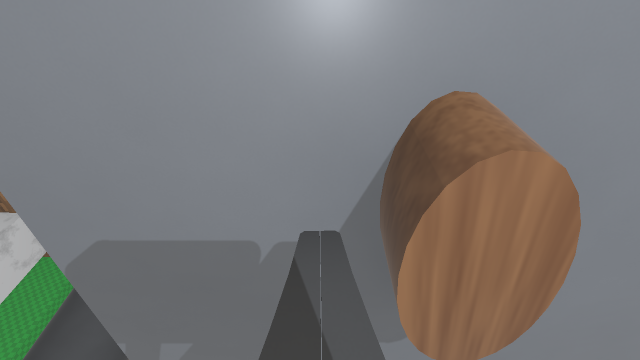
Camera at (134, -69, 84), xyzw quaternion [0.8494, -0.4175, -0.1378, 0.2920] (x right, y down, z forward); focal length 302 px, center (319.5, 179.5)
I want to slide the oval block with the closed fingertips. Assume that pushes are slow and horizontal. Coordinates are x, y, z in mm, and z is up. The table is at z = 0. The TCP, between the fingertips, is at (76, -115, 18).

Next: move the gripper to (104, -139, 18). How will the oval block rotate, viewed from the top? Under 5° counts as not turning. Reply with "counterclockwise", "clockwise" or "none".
clockwise
